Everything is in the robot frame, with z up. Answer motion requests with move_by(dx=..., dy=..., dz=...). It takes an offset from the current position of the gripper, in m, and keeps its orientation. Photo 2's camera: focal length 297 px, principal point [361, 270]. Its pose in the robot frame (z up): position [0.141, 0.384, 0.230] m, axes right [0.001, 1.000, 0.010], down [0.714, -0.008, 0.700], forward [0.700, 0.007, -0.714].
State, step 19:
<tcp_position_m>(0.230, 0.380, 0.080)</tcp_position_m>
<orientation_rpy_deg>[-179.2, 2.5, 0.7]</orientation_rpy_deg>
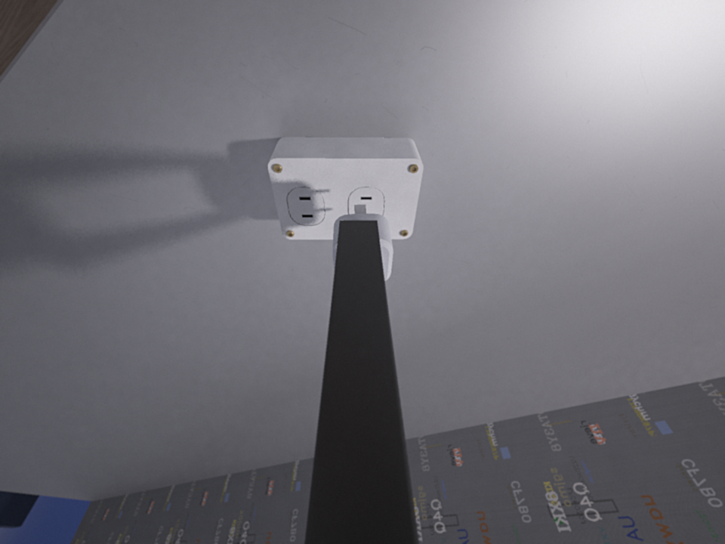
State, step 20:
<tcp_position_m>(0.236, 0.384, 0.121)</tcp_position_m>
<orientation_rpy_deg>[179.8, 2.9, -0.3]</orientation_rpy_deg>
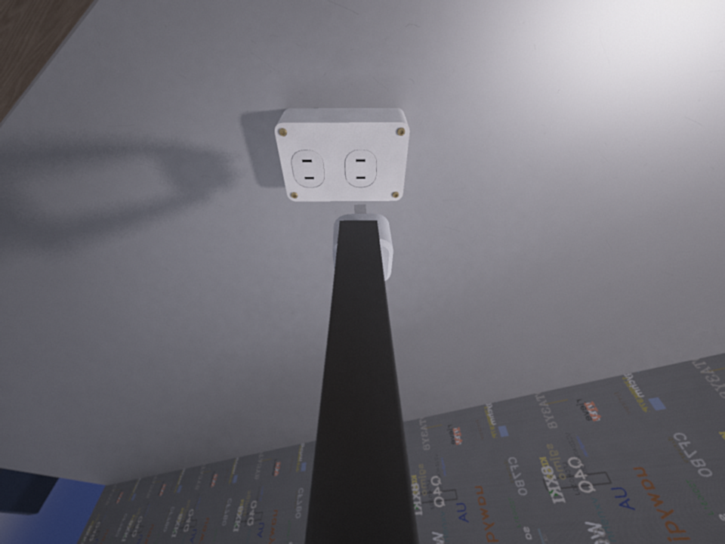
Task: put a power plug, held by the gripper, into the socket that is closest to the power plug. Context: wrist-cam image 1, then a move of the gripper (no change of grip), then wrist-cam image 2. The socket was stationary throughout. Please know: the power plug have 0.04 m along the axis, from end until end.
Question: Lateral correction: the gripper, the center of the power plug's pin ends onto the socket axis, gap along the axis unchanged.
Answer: move_by(dx=0.002, dy=0.001, dz=0.000)

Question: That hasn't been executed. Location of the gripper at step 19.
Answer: (0.230, 0.380, 0.080)

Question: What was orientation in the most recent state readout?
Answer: [179.8, 2.9, -0.3]
